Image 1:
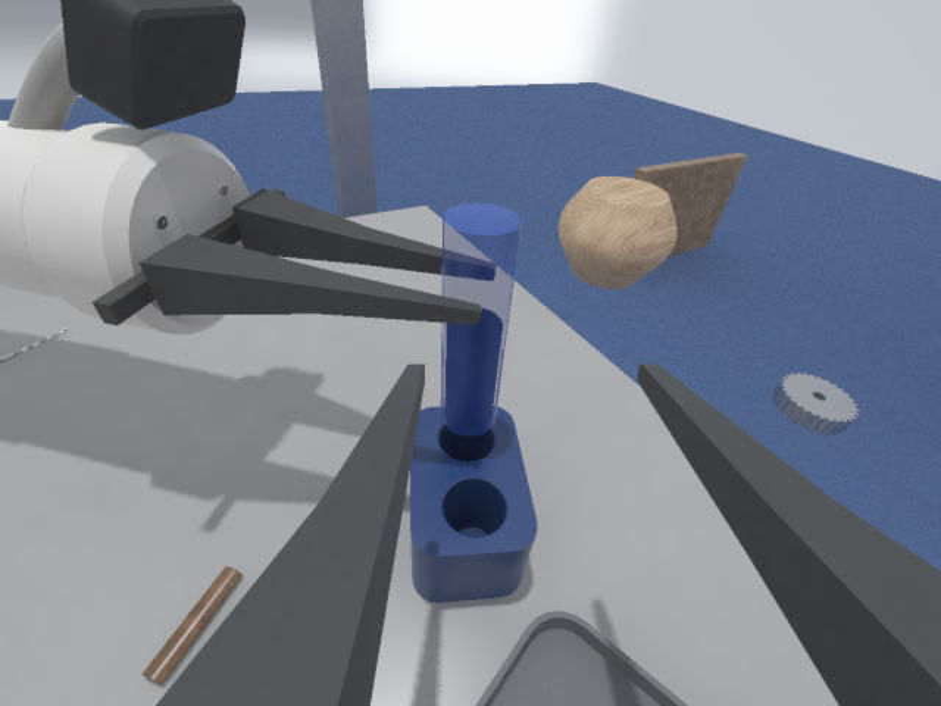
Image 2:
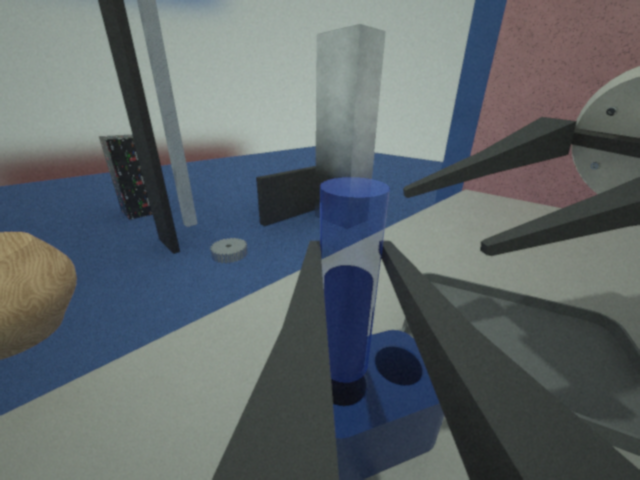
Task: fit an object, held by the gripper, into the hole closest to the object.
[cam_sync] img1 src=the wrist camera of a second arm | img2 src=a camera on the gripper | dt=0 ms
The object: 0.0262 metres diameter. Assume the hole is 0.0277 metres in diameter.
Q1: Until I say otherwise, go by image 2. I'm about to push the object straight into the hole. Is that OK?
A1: Yes. It's lined up and straight, so push it straight in.
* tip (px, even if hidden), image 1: [468, 415]
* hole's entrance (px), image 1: [466, 437]
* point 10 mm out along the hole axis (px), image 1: [468, 423]
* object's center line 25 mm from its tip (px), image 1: [471, 376]
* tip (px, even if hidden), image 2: [343, 361]
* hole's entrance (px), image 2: [341, 381]
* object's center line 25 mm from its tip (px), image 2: [345, 326]
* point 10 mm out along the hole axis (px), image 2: [342, 368]
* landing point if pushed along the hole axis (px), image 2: [341, 381]
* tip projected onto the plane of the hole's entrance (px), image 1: [466, 437]
